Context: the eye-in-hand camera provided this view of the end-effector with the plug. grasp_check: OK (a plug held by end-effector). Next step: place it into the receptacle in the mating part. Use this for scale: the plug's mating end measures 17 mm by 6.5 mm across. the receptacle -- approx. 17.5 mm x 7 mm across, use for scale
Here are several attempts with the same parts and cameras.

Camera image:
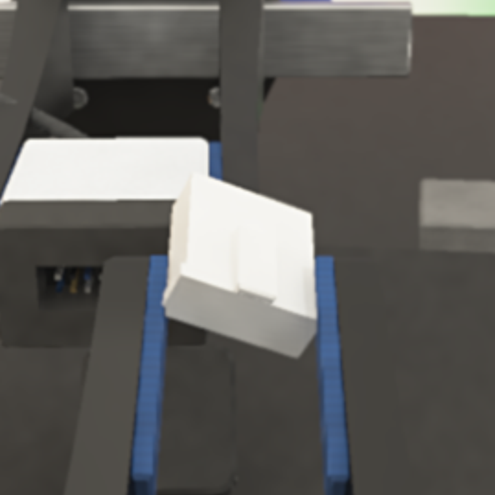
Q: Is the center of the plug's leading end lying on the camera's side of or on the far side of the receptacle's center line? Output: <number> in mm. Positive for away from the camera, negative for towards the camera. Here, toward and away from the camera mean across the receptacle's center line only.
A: -14.0
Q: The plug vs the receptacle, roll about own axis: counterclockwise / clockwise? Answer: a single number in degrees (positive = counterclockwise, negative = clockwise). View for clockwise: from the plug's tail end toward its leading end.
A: -24
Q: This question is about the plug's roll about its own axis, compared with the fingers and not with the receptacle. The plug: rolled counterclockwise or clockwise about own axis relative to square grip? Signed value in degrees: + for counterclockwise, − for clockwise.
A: -24
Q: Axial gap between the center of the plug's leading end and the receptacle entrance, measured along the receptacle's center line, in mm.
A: 1.7 mm

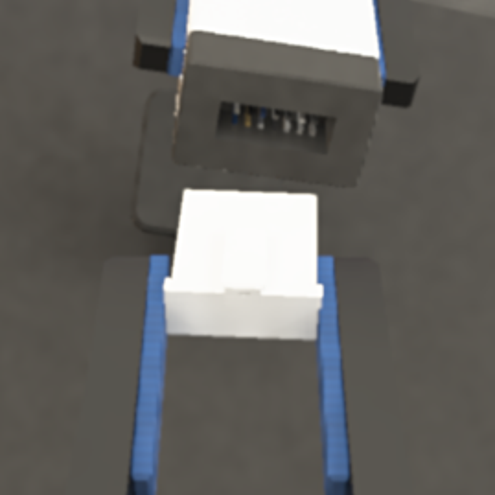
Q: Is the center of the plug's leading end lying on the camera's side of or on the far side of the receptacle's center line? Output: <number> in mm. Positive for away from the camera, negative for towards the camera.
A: -4.0
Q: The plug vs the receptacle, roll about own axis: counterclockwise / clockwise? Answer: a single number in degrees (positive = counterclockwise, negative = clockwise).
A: 8
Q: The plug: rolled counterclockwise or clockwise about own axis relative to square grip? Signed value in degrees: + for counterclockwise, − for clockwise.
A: 0
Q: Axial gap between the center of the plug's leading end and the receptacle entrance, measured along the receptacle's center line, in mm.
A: 24.9 mm

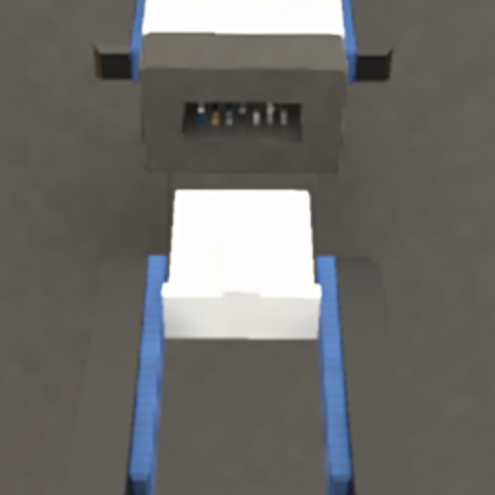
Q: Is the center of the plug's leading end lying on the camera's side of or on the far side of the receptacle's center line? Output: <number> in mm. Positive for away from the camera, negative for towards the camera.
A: 0.0
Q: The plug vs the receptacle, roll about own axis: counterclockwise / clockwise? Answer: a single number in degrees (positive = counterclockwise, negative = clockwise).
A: 0
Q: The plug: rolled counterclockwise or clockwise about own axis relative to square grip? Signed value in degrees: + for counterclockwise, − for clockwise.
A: 0
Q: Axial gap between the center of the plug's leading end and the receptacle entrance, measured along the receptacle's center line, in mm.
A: 19.8 mm

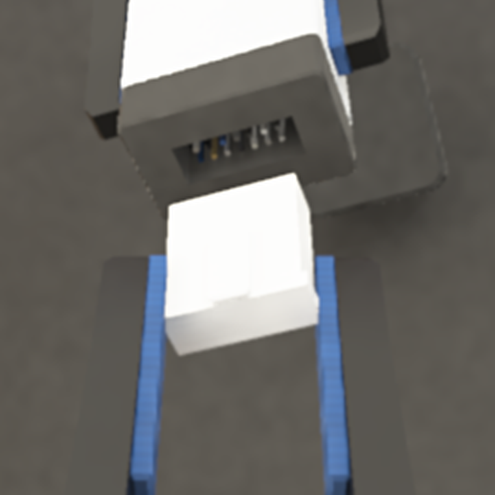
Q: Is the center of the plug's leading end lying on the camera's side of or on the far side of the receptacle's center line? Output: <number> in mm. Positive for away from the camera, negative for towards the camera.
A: 0.0
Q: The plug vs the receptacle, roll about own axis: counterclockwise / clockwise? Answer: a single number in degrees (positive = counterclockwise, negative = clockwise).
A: 0
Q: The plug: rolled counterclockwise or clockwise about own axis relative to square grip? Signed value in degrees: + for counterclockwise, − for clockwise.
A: 19
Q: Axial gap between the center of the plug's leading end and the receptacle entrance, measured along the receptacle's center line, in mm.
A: 11.4 mm

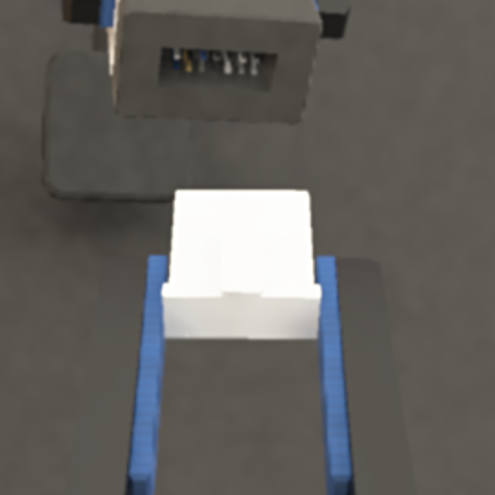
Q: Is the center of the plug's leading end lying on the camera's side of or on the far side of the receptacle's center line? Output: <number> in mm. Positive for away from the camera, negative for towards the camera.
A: 1.6
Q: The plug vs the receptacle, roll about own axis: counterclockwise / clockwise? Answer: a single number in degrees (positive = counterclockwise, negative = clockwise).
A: 8
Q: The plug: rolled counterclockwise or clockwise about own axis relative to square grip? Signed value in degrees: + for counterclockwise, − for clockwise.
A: 0
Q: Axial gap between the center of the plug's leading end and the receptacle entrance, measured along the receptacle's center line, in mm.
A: 30.3 mm

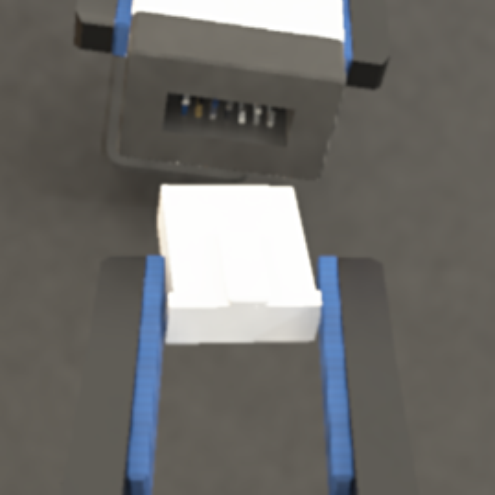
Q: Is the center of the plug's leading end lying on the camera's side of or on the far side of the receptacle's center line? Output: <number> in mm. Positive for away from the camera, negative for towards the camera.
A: 2.9
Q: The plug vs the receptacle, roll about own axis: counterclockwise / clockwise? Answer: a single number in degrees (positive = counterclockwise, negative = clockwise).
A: 1
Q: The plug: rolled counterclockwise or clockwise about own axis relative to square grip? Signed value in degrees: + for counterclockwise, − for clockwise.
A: -8
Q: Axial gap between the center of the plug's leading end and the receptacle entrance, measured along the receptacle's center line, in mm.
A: 13.1 mm

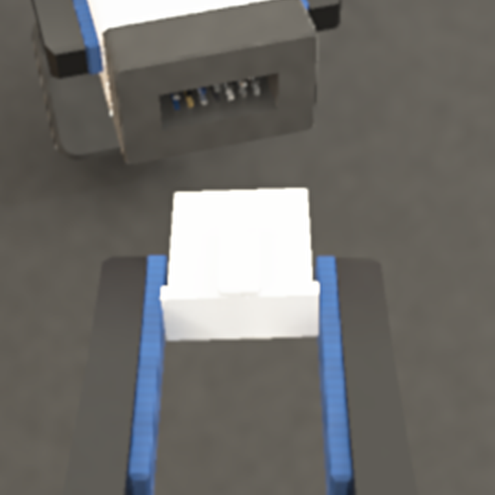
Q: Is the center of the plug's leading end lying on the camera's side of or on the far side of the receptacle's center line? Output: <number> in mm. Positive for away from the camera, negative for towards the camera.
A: -1.2
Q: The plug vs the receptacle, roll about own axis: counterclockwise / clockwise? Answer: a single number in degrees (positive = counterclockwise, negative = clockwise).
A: 1
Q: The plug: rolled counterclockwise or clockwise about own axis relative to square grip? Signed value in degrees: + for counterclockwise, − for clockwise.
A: 3
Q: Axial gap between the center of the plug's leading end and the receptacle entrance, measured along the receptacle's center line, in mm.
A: 21.6 mm

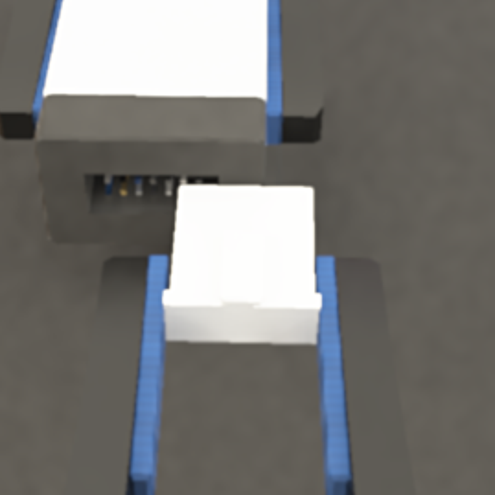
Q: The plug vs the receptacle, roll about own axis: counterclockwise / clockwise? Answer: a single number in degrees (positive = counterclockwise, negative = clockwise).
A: 0
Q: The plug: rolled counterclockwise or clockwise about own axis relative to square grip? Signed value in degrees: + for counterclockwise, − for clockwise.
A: 0
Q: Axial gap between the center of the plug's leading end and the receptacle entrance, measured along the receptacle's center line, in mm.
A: 0.4 mm
